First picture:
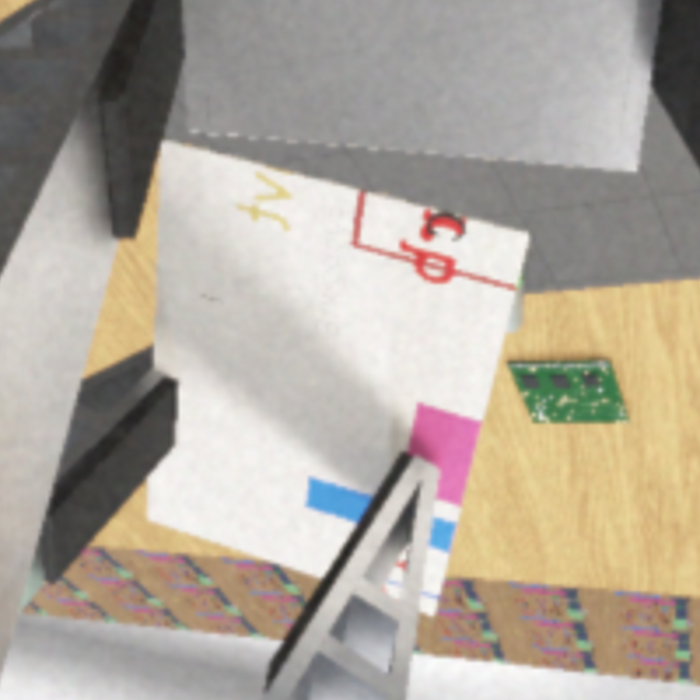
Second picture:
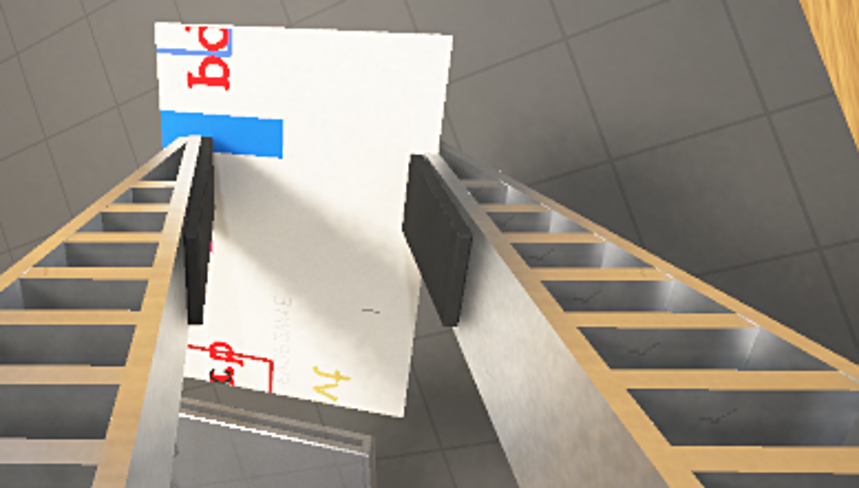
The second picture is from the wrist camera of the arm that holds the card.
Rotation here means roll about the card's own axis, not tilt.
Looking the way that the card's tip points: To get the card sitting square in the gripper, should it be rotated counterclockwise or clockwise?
counterclockwise

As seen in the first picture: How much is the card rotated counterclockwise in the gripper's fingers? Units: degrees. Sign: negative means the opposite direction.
14
